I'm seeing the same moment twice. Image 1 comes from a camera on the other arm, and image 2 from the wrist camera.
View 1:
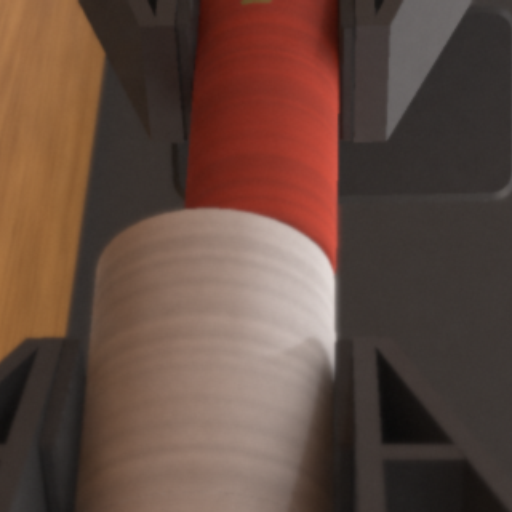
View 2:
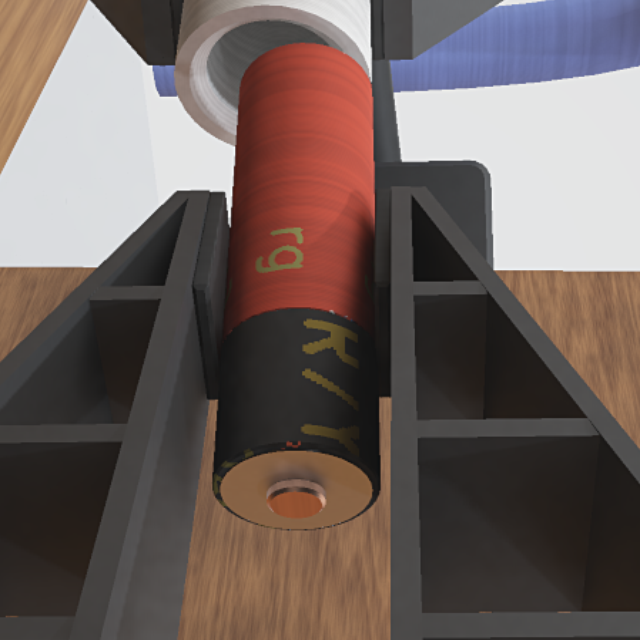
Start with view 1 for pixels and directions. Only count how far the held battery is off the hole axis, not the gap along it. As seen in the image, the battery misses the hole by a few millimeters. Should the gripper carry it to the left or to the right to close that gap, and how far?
To the left, 3.8 mm

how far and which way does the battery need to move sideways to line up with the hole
3.8 mm left

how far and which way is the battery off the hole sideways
3.8 mm right
